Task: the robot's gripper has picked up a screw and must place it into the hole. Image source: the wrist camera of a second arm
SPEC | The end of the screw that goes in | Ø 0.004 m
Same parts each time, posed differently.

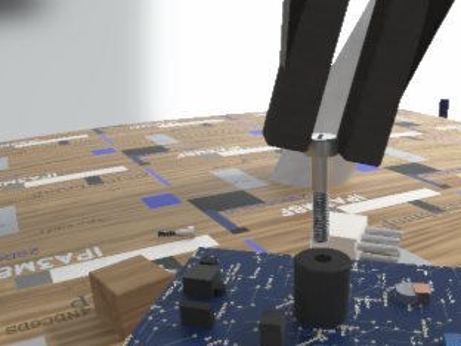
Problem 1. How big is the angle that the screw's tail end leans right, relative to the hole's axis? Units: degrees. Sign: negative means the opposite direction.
-3

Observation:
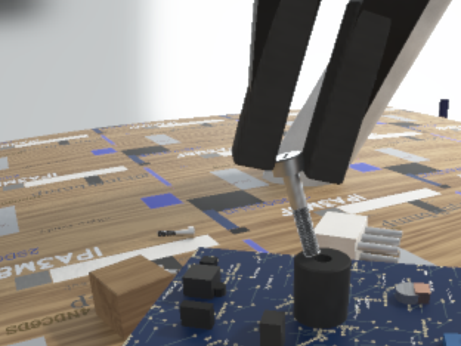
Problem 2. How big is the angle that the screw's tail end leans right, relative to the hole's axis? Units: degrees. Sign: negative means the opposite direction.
-16

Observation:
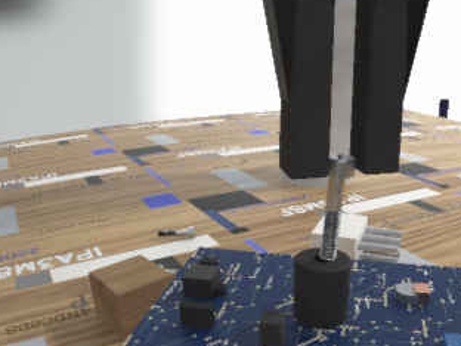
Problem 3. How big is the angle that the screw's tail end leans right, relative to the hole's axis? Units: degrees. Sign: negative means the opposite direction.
3

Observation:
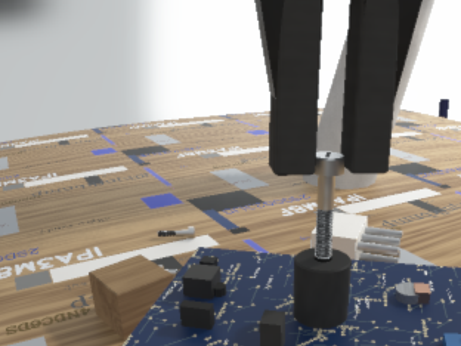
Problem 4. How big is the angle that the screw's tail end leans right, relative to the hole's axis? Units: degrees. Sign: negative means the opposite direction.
0

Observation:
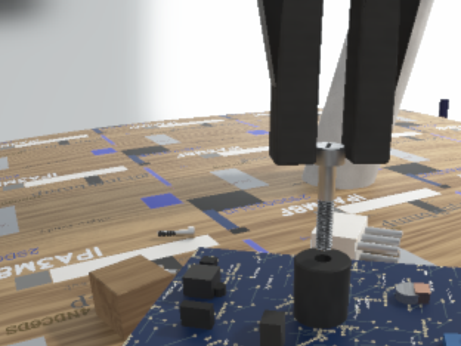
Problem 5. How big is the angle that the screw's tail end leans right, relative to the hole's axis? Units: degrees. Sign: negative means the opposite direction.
0

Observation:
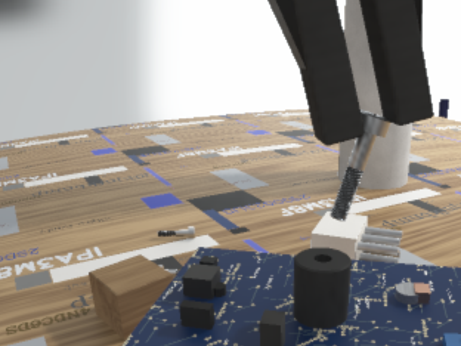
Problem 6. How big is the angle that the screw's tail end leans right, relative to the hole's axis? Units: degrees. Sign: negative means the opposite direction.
16

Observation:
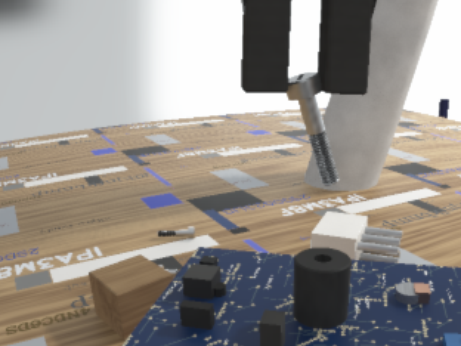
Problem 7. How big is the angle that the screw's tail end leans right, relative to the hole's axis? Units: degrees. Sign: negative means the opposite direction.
-17
